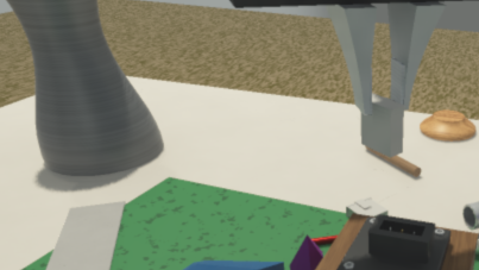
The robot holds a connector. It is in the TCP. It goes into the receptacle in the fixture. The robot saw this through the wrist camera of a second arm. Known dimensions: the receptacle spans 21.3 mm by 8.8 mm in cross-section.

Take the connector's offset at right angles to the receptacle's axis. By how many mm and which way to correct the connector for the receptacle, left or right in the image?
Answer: 10.7 mm right
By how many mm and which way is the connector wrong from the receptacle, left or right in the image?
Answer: 10.7 mm left
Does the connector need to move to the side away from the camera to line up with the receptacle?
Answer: No
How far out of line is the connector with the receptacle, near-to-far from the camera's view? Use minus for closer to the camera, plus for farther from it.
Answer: +26.0 mm
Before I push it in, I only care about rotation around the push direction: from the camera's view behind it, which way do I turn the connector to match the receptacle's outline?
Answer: Counterclockwise
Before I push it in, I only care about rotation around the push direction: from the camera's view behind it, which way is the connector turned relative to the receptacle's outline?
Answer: Clockwise
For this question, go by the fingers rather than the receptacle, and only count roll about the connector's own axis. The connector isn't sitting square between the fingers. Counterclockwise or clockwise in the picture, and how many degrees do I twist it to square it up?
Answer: Clockwise, 22°
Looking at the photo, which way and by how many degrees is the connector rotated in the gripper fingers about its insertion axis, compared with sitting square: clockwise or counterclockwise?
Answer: counterclockwise, 22°
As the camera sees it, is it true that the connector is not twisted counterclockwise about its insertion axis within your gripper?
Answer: No
